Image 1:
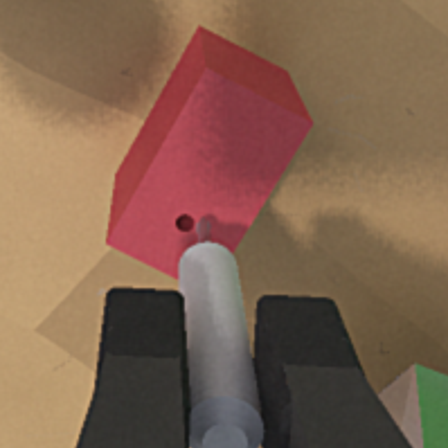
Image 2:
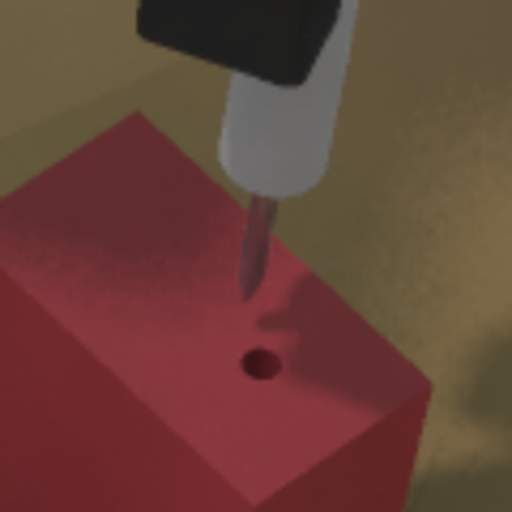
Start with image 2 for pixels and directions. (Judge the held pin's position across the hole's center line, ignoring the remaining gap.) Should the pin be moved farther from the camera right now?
No
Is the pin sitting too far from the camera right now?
Yes
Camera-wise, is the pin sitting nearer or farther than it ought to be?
farther
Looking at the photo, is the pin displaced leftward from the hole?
Yes
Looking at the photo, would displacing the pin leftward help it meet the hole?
No
